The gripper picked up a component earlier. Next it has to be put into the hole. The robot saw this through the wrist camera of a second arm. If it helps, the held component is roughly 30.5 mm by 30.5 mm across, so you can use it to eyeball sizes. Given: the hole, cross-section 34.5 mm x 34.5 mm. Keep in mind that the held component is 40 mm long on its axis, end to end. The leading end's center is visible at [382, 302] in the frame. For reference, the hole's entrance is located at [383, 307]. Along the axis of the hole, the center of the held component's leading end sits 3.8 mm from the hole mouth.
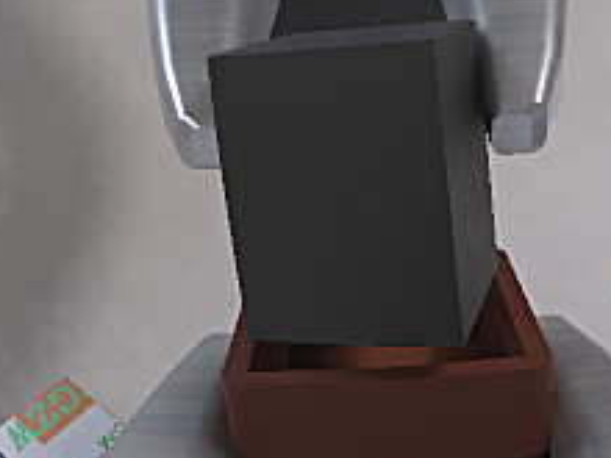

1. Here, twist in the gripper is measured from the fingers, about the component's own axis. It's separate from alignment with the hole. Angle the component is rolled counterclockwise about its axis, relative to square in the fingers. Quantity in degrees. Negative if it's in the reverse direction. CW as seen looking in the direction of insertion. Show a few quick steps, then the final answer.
Across its leading end, its midline runs from [288, 300] to [483, 301]
Square in the fingers, that would run from [282, 311] to [483, 290]
So it's rolled about 17° clockwise
Answer: -17
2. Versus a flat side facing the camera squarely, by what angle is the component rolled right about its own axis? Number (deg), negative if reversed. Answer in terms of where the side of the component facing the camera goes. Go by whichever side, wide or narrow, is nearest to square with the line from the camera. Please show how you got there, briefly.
Across its leading end, its midline runs from [288, 300] to [483, 301]
Square to the camera, that would run from [281, 312] to [483, 289]
So it's rolled about 18° left
Answer: -18
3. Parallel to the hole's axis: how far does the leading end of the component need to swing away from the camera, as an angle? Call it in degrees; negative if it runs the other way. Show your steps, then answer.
If it were straight, the component would be seen about 64° from end-on
It's seen about 68° from end-on
Its back end leans 68 - 64 = 4° away from the camera, so its leading end points towards the camera
Answer: +4
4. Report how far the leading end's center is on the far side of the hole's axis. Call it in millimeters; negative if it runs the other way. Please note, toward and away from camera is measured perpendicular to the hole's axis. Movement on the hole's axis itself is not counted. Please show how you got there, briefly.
Leading end at [382, 302], hole at [383, 307]
Gap along the axis ≈ 3.8 mm
Pushed straight in, it lands at [384, 324]
Its miss has a component of 17.5 px towards the camera
Scale that way ≈ 2.83 px/mm
Offset = 17.5 / 2.83 = 6.2 mm
Answer: -6.2
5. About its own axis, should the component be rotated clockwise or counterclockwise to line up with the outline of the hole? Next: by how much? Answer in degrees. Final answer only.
Counterclockwise, 17 degrees
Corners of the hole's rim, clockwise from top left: [283, 269], [477, 259], [510, 350], [263, 364]
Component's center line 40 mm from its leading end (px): [351, 38]
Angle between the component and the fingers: 69 degrees
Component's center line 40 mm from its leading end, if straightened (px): [368, 38]
